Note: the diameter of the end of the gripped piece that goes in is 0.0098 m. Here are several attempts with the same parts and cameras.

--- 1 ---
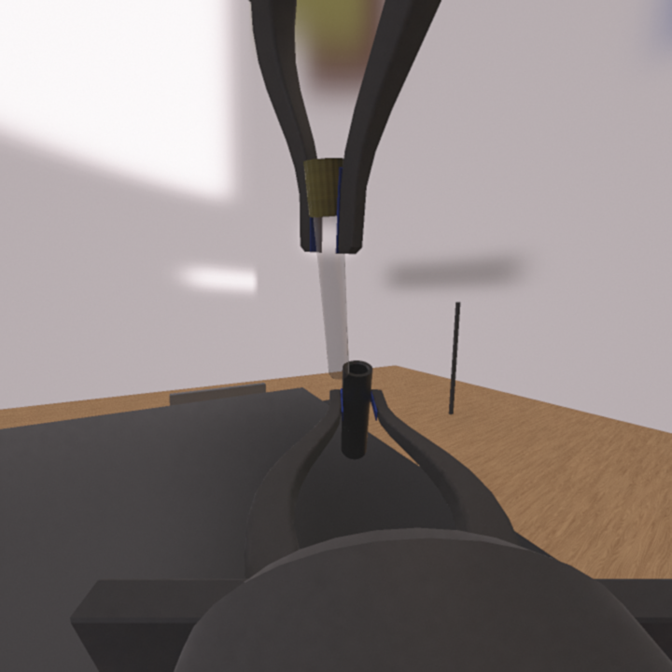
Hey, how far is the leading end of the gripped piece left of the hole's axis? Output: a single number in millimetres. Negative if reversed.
9
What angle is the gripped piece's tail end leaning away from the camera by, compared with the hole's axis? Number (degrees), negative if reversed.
-7
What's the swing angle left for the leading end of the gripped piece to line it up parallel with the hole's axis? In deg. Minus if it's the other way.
3
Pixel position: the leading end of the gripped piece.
(339, 373)

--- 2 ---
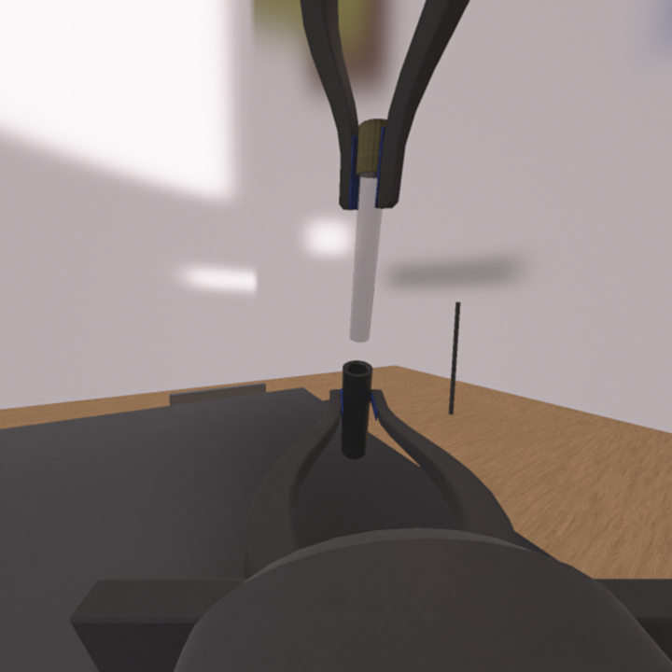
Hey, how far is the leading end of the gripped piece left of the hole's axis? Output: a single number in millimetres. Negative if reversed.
0
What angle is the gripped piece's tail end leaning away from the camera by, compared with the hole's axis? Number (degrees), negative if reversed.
1
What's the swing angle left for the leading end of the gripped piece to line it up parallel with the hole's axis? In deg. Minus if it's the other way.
-2
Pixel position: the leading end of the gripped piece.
(359, 338)

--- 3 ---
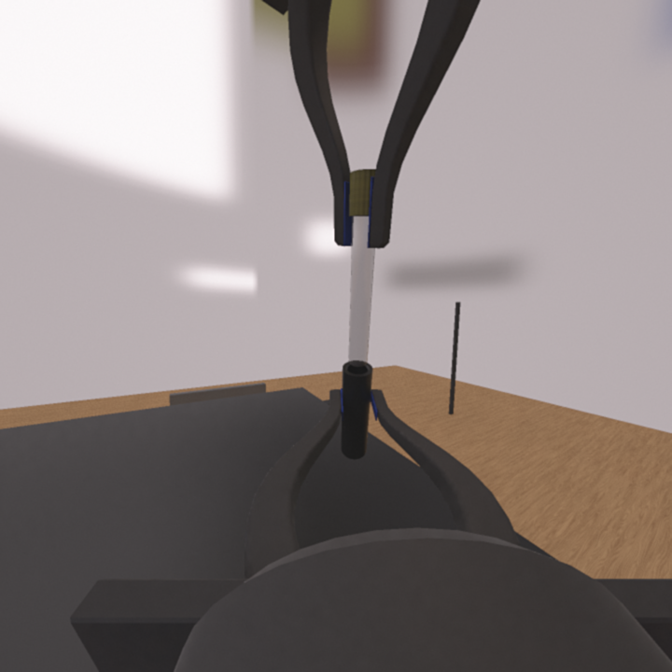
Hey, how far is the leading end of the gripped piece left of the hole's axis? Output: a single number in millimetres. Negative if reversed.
0
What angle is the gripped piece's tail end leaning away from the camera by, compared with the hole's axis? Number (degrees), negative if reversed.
0
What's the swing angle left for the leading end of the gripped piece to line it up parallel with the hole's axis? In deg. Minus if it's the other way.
0
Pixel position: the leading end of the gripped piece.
(357, 362)

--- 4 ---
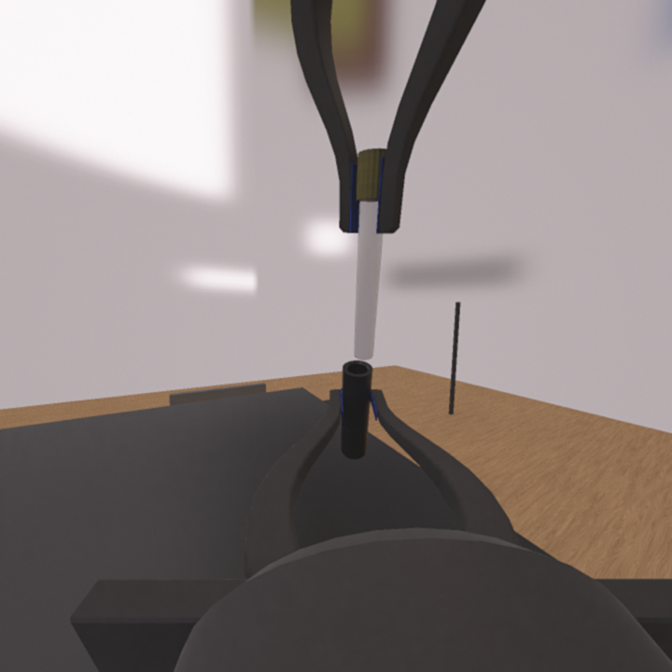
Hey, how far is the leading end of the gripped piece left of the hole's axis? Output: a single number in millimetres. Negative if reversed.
-3
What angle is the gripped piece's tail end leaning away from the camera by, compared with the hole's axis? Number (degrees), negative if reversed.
0
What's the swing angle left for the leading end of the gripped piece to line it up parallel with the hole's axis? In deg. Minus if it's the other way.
0
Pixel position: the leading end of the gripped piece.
(363, 355)

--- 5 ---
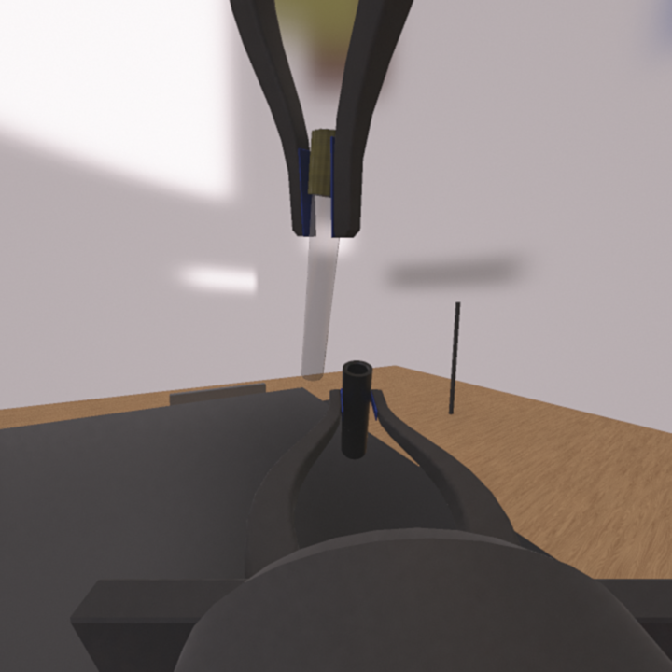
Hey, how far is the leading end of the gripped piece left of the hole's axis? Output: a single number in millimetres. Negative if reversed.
22
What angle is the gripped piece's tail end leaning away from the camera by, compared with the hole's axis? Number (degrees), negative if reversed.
-3
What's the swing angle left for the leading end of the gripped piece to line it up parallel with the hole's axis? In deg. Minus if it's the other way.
-7
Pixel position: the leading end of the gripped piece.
(312, 374)

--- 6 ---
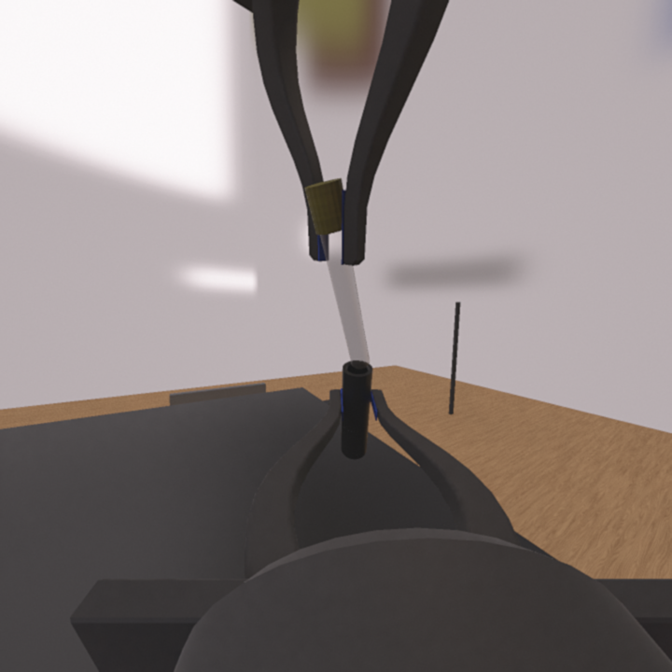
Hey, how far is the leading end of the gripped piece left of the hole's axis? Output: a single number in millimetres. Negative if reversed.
-2
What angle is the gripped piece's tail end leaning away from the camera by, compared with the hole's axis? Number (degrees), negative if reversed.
-14
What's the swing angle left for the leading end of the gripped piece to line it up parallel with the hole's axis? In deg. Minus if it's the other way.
11
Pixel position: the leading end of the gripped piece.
(360, 363)

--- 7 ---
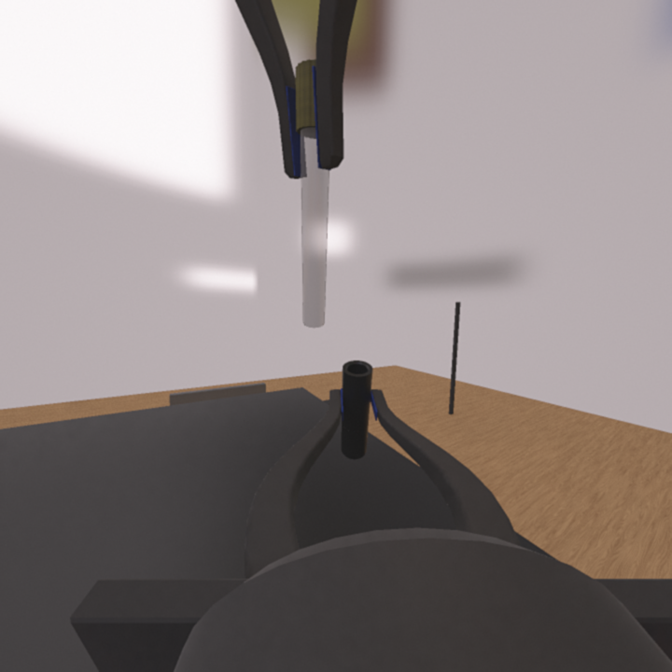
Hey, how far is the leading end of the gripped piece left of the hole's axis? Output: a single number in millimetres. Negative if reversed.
21
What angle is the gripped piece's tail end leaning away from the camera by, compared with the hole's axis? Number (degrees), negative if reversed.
-1
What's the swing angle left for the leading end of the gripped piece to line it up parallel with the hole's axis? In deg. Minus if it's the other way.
-3
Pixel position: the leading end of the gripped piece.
(313, 324)

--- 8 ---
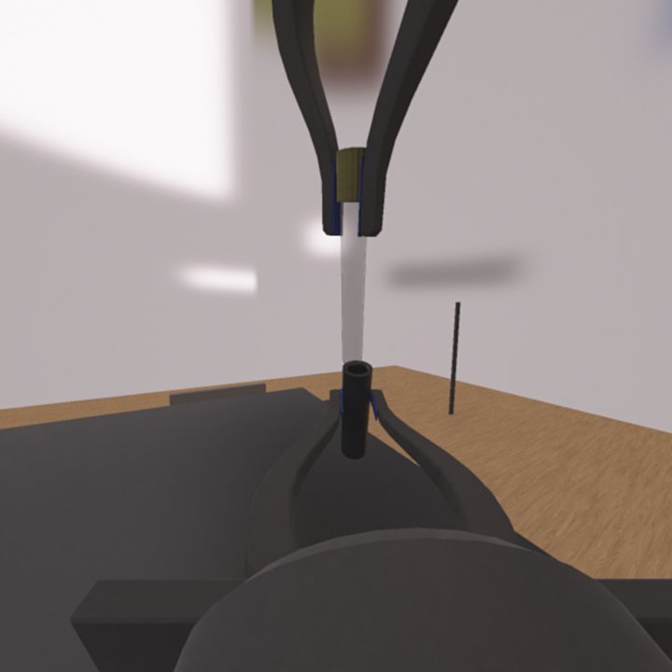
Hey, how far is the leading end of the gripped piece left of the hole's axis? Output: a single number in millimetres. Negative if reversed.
3
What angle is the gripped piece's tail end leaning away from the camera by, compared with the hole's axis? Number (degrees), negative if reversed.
-2
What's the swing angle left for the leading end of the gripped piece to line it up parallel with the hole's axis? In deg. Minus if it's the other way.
1
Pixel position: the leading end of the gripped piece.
(352, 360)
